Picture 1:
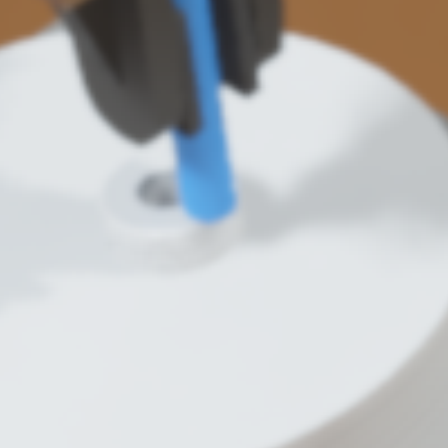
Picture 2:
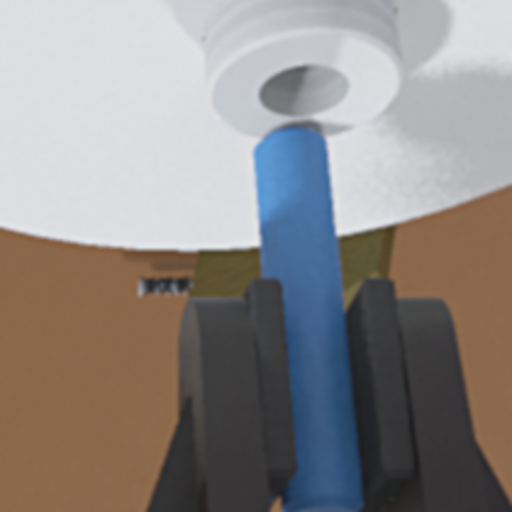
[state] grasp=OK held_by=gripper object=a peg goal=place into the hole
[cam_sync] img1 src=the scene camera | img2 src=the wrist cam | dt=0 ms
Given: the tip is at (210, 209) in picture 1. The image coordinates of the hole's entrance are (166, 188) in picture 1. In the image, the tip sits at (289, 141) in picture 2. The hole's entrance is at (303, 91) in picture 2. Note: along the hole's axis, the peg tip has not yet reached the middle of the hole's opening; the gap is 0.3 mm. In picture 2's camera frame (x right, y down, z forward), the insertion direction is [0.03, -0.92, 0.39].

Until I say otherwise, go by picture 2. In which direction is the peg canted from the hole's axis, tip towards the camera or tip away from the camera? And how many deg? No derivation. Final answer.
towards, 3°
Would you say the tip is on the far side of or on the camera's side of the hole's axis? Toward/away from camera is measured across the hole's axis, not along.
far side
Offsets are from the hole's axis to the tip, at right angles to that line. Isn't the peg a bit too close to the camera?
No
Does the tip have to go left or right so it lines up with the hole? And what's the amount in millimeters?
right, 1 mm
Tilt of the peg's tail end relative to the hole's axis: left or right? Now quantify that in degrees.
right, 1°
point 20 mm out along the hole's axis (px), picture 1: (131, 37)
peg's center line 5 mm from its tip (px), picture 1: (205, 172)
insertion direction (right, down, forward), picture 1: [0.04, 0.63, 0.77]
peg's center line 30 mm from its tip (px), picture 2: (321, 496)
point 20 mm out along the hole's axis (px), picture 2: (321, 324)
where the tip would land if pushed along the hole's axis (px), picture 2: (289, 139)
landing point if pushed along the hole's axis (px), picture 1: (211, 211)
